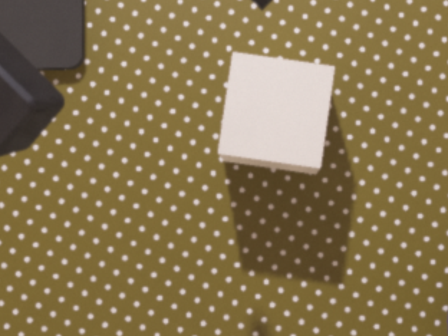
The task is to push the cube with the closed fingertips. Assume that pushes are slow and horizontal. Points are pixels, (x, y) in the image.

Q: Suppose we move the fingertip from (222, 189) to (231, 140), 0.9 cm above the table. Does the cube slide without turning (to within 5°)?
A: No
